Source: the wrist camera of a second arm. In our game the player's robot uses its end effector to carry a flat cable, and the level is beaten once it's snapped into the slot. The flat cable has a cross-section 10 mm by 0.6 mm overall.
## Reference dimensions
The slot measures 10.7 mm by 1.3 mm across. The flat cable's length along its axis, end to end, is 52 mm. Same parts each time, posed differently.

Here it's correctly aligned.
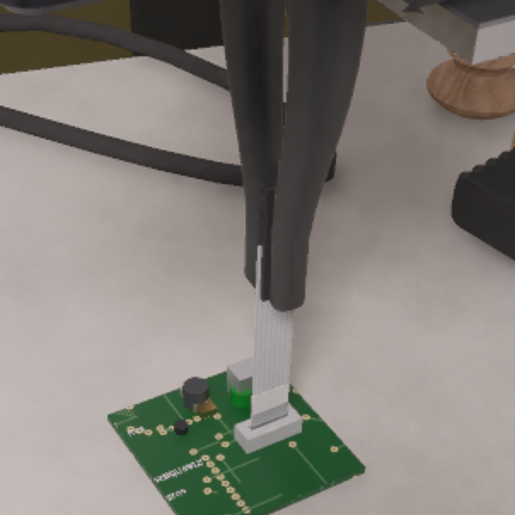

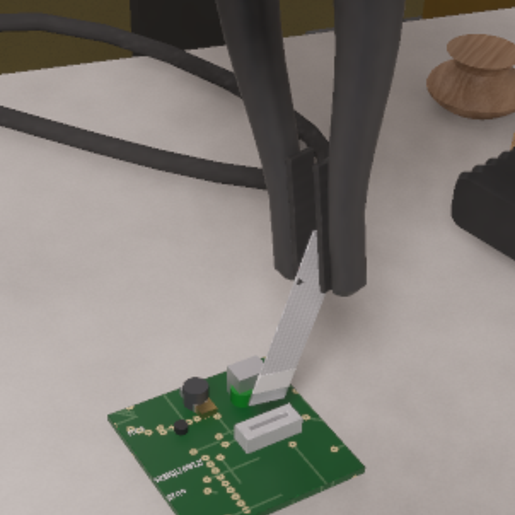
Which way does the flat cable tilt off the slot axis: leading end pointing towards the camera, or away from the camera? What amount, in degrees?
1 degree away
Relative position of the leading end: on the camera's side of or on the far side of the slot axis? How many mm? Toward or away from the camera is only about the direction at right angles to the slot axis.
1.4 mm to the far side
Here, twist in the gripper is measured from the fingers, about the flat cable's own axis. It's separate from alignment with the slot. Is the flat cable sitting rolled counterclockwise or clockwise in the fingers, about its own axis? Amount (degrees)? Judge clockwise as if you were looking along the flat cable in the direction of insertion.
17 degrees clockwise
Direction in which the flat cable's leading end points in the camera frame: [-0.27, 0.67, 0.69]

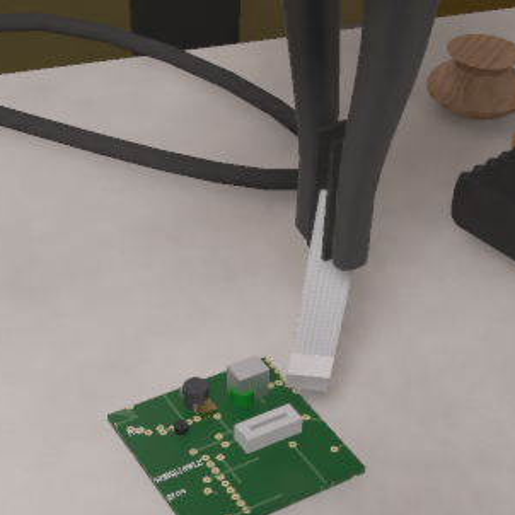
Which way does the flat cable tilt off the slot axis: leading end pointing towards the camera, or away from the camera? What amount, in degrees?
4 degrees towards
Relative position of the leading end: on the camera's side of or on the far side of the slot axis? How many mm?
0.8 mm to the far side
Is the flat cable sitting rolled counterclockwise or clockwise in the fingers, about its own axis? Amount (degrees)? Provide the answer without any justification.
31 degrees clockwise
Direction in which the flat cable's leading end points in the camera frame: [-0.14, 0.75, 0.64]

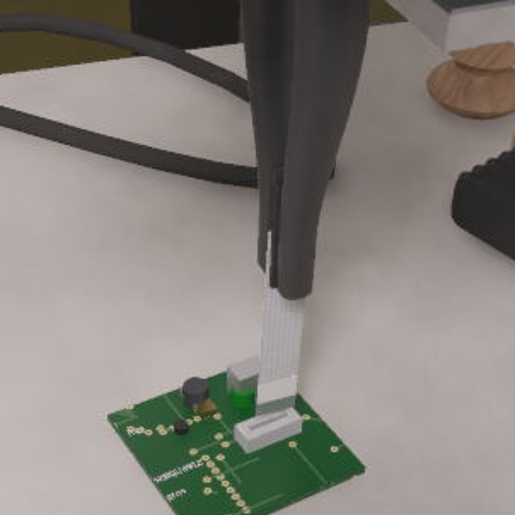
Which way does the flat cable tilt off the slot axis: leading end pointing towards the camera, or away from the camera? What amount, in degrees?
1 degree towards
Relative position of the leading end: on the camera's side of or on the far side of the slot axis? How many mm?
0.7 mm to the far side
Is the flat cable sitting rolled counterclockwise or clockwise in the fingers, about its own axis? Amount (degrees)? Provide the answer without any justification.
0 degrees
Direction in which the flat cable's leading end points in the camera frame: [-0.06, 0.73, 0.68]

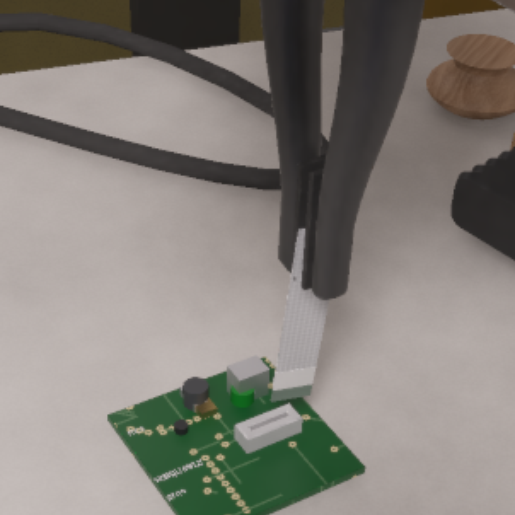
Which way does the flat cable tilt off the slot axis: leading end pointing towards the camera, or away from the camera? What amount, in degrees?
4 degrees away
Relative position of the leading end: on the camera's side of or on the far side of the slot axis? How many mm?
2.7 mm to the far side
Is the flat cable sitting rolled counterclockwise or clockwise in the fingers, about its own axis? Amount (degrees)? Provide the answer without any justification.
15 degrees clockwise
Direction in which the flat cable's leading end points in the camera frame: [-0.11, 0.66, 0.74]

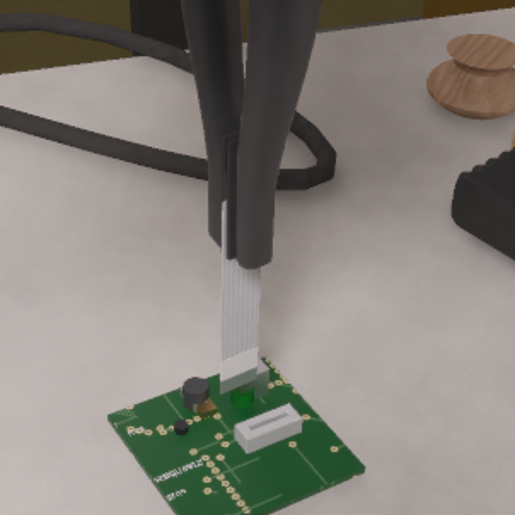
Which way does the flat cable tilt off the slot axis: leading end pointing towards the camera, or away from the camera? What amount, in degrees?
0 degrees
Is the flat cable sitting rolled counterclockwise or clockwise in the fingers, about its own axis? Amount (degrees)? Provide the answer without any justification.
0 degrees
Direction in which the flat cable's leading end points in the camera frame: [-0.04, 0.72, 0.69]
